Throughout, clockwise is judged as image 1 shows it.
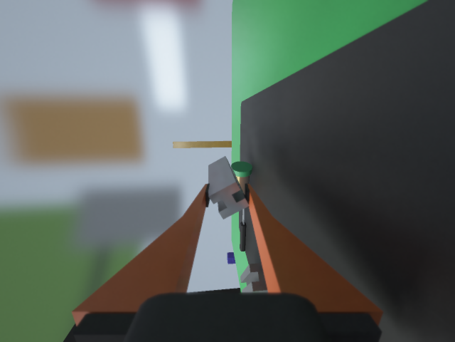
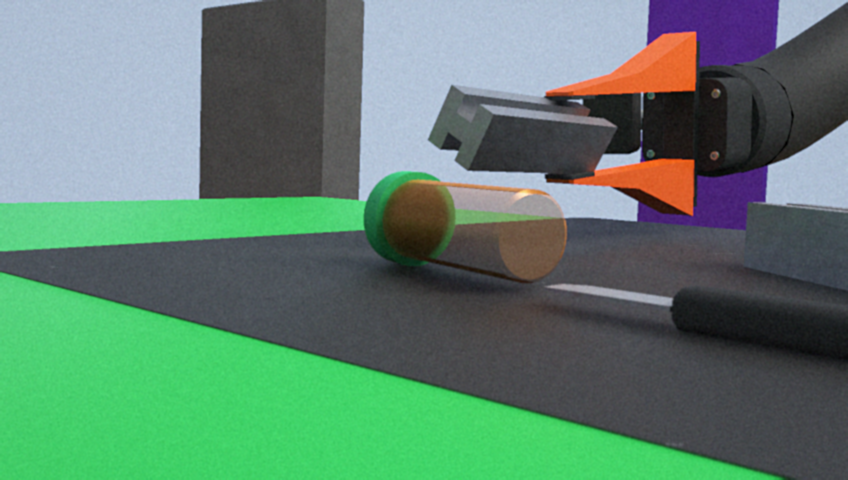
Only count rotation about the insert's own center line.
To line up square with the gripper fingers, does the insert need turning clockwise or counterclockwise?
Clockwise
